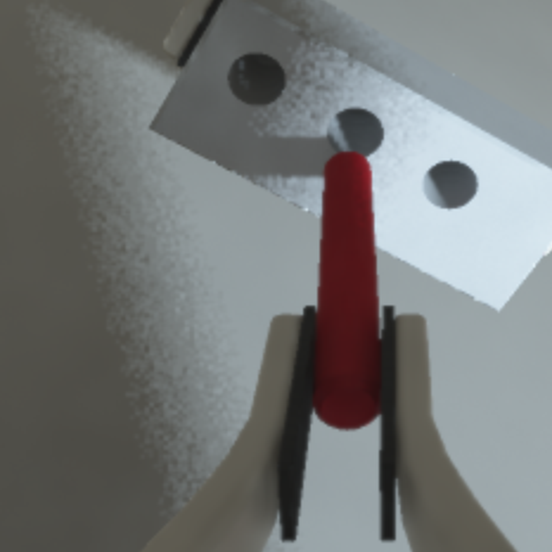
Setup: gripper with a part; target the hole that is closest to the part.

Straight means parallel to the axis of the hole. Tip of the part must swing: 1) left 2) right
2
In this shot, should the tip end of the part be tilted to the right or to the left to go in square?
It should be tilted to the right.
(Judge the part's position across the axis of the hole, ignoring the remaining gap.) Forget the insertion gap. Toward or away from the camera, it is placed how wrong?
Too far away from the camera
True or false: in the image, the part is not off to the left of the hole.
False
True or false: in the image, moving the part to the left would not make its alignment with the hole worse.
False
